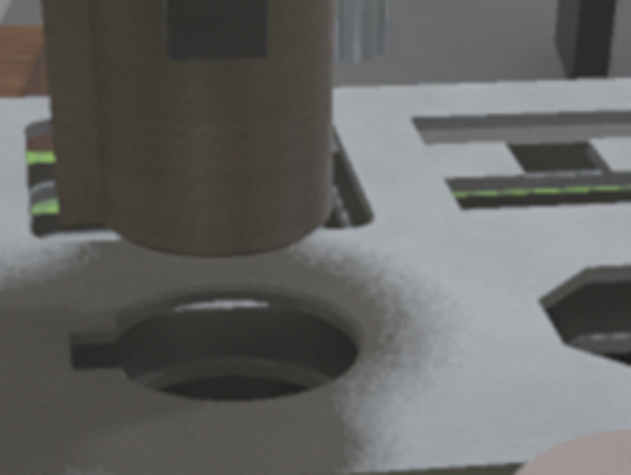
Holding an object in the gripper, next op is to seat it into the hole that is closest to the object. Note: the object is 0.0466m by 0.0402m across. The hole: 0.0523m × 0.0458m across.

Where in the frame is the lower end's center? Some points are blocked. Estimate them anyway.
(214, 212)

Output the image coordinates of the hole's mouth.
(233, 338)

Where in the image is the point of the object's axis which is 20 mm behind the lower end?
(211, 96)

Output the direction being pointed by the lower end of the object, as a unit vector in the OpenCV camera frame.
[-0.02, 0.79, 0.61]

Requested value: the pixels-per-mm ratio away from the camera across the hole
2.5

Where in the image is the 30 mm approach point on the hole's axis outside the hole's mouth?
(230, 177)

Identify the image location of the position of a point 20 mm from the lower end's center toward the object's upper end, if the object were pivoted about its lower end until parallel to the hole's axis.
(211, 96)

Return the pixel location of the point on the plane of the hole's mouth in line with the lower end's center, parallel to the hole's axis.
(217, 339)

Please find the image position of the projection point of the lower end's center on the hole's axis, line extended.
(231, 212)

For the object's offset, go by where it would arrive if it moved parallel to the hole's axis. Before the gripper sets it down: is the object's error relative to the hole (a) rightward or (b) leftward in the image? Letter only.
b

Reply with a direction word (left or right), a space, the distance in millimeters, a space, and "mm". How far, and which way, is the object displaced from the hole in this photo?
left 3 mm

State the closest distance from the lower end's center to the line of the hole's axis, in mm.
3 mm
